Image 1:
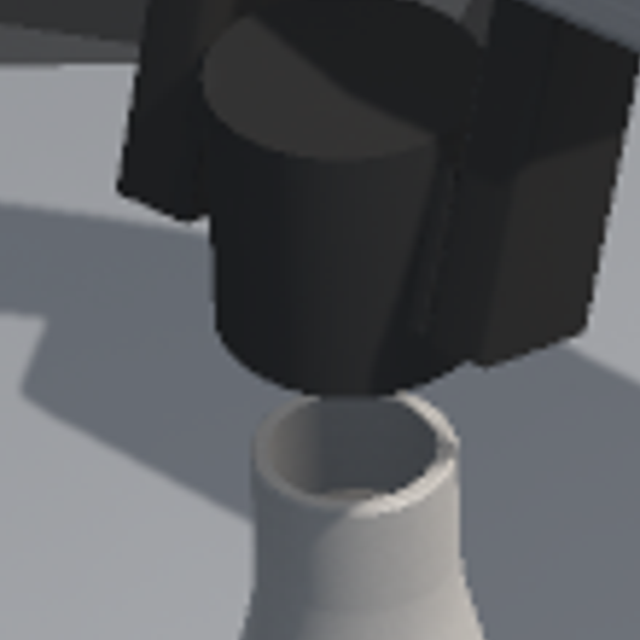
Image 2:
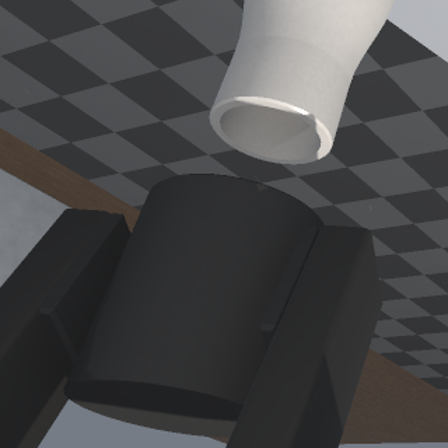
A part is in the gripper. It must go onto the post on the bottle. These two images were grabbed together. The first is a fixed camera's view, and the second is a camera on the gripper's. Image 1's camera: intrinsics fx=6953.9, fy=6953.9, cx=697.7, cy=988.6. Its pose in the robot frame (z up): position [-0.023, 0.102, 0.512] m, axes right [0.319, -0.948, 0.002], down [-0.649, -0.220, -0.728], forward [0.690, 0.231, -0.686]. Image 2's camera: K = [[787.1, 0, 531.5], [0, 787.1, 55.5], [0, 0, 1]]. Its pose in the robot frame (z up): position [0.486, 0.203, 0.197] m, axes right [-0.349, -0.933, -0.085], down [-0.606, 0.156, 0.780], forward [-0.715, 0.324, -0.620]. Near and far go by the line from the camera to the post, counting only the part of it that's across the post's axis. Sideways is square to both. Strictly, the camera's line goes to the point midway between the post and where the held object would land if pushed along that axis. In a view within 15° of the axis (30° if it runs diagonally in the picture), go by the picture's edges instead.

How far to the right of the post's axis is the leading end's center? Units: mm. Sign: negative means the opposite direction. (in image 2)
0

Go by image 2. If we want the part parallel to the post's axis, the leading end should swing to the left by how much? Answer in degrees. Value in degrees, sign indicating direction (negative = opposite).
0

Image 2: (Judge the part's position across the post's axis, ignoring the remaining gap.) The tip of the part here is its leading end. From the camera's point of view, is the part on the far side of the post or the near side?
The near side

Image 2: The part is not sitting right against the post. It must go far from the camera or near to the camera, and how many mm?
Far from the camera, by 1 mm.
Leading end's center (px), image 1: [353, 314]
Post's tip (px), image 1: [352, 446]
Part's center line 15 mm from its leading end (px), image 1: [348, 171]
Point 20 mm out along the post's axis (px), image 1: [345, 260]
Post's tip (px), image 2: [270, 133]
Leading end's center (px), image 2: [239, 216]
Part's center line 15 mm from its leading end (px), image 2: [201, 326]
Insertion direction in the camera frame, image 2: [0.09, -0.78, 0.62]
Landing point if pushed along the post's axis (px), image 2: [269, 131]
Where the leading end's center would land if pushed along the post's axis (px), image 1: [359, 442]

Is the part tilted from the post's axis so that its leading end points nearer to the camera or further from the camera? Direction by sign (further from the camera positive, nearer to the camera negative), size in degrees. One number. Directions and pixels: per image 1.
0

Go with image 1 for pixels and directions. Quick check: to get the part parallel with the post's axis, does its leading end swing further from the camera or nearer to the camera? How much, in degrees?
0 degrees
